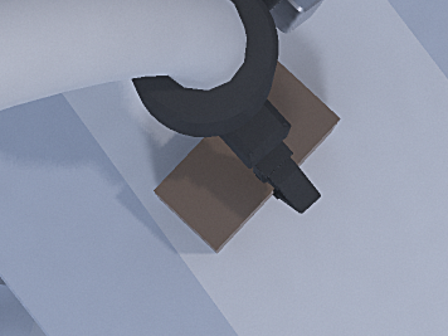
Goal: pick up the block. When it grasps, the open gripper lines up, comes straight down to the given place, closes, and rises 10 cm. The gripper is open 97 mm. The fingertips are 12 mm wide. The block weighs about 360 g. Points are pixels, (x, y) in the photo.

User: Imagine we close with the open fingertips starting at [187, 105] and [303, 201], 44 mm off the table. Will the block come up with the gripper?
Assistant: Yes.
